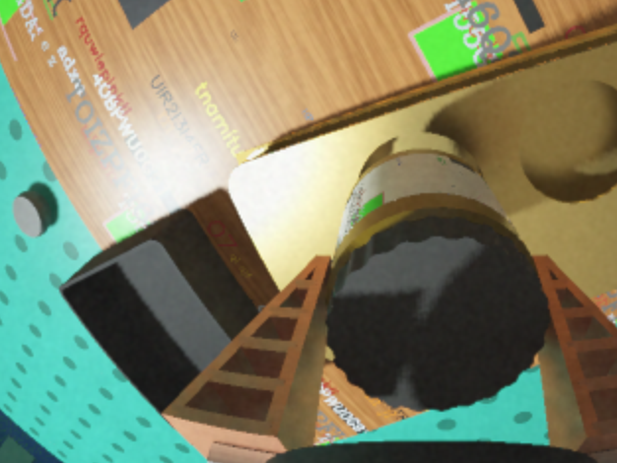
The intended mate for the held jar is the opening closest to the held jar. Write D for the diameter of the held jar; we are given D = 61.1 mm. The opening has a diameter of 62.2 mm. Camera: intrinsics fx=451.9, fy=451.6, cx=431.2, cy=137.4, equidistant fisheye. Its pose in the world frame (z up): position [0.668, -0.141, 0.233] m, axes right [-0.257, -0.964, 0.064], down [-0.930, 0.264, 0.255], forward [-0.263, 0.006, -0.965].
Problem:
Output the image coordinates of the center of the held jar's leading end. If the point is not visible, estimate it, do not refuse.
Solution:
(420, 220)
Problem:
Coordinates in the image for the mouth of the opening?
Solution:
(420, 194)
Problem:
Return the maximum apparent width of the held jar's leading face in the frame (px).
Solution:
140 px
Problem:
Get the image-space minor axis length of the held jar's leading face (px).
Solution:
127 px
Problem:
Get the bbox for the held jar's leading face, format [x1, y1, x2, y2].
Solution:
[349, 152, 489, 280]
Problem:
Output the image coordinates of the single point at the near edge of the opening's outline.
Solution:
(426, 132)
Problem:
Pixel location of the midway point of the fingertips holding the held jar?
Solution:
(431, 271)
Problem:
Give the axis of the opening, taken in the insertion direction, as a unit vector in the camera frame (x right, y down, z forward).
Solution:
[0.01, -0.28, 0.96]
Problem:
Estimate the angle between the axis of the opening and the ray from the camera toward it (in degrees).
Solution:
24°
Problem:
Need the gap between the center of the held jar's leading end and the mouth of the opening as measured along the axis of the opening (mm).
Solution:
35.2 mm
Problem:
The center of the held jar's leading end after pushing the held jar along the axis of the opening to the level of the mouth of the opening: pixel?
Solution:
(423, 187)
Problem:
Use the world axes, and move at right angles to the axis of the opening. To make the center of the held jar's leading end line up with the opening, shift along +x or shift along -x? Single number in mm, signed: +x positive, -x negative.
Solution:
-3.6
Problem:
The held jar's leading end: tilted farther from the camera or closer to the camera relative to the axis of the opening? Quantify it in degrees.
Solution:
Farther, 4°
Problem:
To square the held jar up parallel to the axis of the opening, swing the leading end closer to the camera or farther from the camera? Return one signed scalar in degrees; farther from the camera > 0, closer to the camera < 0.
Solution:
-4
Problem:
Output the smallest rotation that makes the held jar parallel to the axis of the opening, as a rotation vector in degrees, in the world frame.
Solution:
[-6, -1, 0]
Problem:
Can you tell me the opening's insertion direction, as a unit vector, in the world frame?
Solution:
[0.01, -0.08, -1.00]
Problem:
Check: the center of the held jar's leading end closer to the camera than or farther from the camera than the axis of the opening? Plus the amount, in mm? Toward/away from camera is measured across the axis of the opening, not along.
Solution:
Closer, 4.1 mm
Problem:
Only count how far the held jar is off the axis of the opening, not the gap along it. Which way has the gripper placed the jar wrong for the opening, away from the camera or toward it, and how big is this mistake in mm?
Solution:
Toward the camera, 4.1 mm.
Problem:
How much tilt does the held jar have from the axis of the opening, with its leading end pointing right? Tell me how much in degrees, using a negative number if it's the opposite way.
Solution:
-6
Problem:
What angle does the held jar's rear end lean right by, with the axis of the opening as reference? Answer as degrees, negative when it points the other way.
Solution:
+6
